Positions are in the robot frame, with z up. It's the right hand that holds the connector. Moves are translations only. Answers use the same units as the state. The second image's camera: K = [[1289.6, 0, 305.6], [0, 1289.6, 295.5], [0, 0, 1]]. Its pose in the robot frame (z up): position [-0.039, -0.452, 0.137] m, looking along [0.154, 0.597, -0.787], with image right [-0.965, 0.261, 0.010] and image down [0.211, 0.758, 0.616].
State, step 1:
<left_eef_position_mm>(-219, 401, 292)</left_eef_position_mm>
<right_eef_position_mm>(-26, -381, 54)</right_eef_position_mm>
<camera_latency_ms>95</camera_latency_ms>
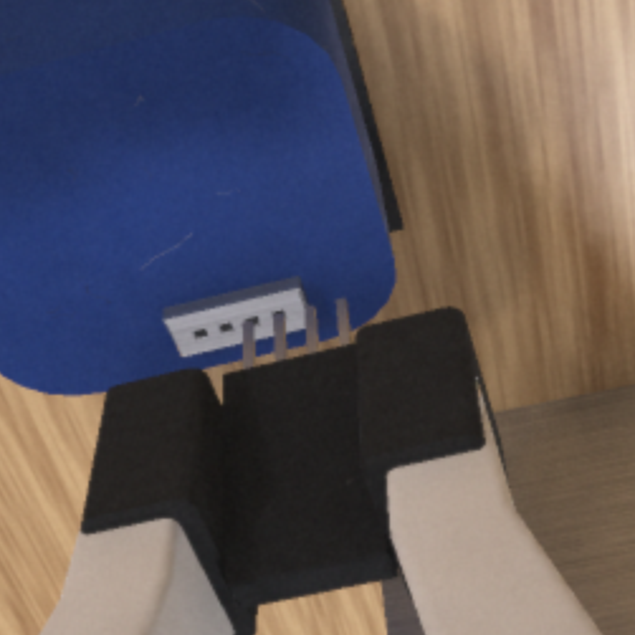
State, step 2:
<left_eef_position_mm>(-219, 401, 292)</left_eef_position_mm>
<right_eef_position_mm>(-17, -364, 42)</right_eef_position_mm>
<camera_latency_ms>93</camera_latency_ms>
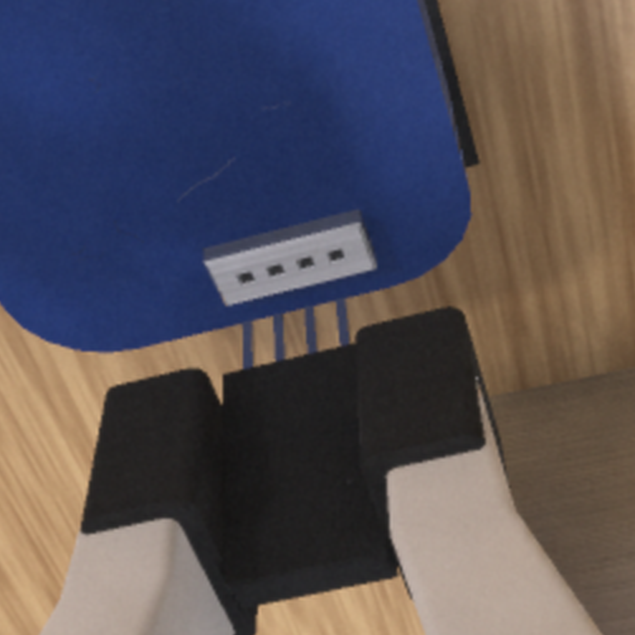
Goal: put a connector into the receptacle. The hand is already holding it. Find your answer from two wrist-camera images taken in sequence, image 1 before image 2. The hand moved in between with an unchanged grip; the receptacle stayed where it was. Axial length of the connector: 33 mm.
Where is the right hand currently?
(-17, -364, 42)

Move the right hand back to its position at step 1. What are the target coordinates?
(-26, -381, 54)

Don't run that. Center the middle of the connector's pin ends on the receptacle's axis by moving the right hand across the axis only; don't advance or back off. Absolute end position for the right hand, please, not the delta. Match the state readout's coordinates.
(-17, -364, 42)

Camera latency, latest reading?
93 ms
